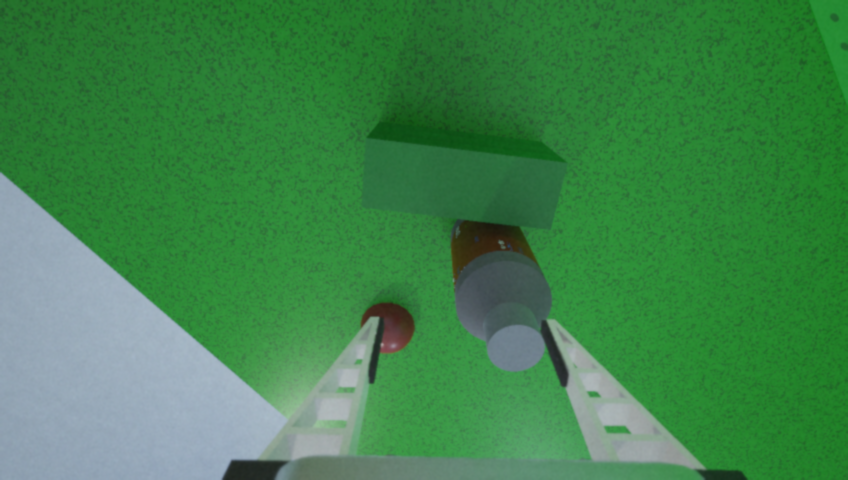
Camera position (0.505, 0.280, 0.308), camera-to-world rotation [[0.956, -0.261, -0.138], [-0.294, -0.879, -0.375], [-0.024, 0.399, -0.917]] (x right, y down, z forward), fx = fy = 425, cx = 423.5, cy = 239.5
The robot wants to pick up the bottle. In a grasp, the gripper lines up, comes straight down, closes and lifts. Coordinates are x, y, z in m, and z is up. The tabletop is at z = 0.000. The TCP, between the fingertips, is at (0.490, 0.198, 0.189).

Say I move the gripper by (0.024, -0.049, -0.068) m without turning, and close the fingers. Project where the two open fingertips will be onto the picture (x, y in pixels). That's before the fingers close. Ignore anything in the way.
(474, 312) and (575, 313)

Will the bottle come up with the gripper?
No.
